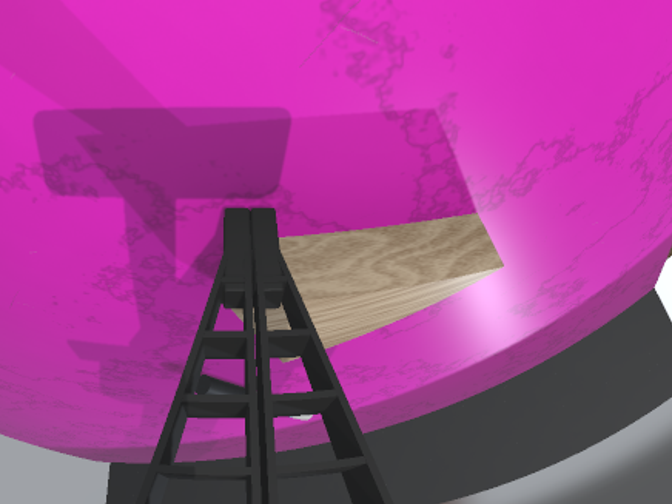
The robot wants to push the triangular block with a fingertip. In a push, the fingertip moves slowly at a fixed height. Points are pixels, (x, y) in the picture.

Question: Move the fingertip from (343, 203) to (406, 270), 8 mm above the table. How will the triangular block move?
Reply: It slides, and turns clockwise by about 35° (seen from above).
